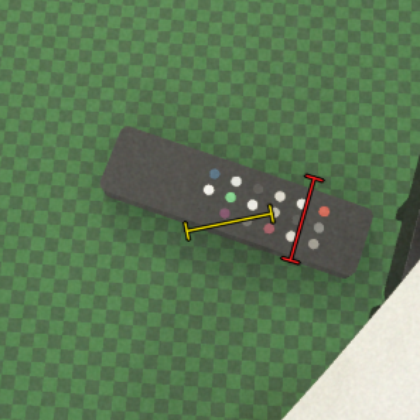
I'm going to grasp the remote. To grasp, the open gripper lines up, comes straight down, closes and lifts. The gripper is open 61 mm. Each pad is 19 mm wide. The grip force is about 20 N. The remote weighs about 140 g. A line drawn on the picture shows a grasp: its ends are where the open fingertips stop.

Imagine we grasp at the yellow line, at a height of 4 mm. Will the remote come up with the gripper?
No
